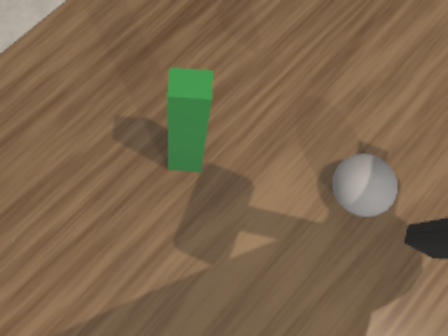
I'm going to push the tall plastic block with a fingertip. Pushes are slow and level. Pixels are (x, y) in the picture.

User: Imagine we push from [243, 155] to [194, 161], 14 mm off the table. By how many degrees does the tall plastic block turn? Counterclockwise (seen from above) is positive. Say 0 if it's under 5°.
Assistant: -24
